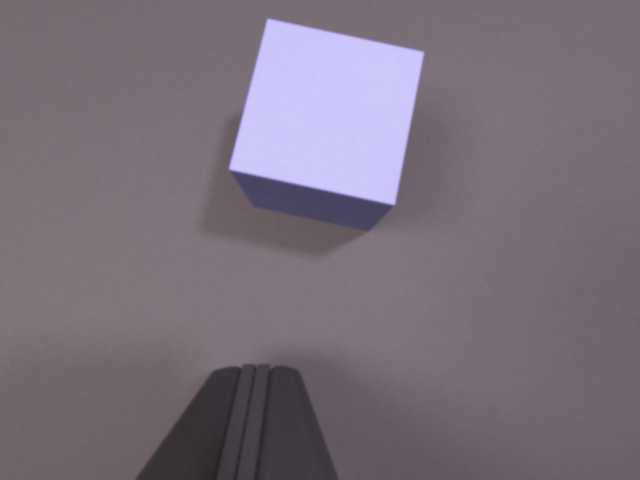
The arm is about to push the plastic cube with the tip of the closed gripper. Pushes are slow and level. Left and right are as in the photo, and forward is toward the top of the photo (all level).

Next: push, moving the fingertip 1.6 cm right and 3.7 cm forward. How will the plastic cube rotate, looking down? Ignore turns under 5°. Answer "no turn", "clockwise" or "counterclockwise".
counterclockwise
